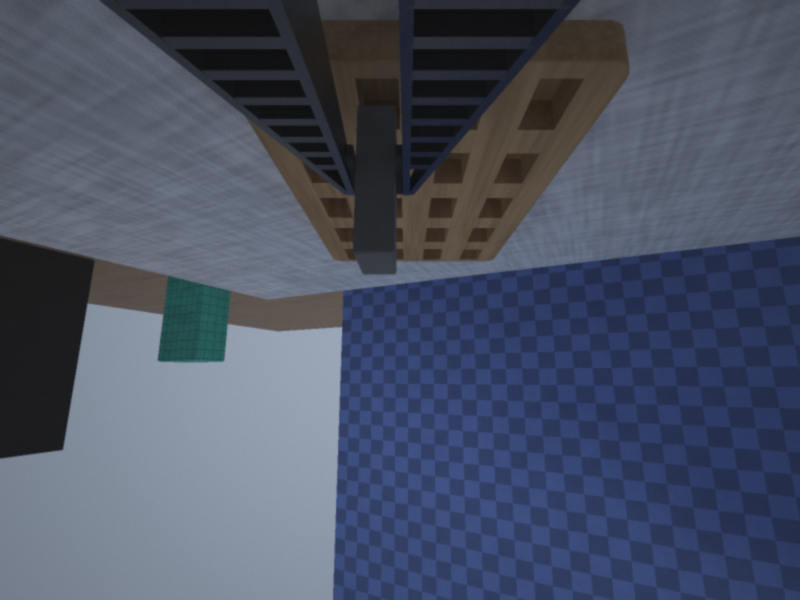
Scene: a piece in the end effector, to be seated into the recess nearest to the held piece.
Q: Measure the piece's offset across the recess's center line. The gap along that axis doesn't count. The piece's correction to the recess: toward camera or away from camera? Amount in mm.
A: Away from camera, 1 mm.
